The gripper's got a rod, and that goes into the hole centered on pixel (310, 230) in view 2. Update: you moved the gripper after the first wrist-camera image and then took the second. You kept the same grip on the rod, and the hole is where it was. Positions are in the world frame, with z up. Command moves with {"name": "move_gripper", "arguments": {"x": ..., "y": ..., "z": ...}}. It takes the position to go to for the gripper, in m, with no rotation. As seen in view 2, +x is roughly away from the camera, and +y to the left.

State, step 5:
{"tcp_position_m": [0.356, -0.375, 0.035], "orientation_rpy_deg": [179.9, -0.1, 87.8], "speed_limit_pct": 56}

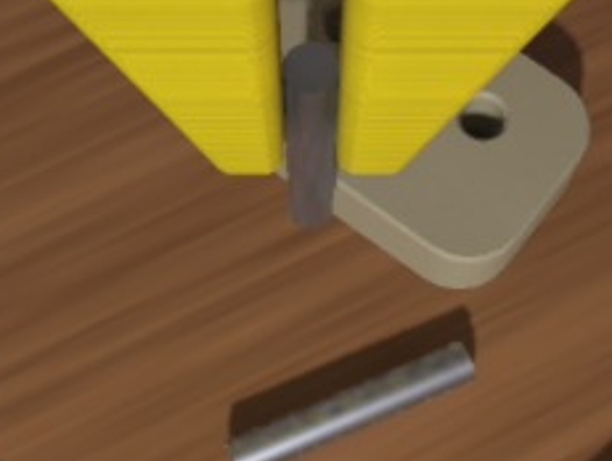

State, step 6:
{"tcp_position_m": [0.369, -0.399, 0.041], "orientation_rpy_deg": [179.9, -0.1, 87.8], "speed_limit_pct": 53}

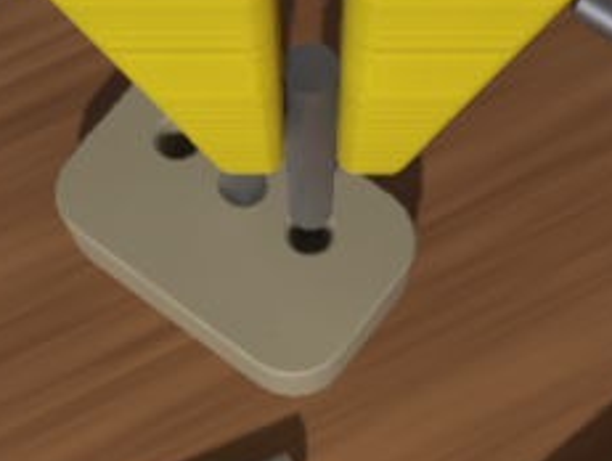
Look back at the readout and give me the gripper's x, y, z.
[0.369, -0.399, 0.041]
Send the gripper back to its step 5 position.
{"name": "move_gripper", "arguments": {"x": 0.356, "y": -0.375, "z": 0.035}}
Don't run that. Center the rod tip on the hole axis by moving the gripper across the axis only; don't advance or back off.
{"name": "move_gripper", "arguments": {"x": 0.369, "y": -0.399, "z": 0.041}}
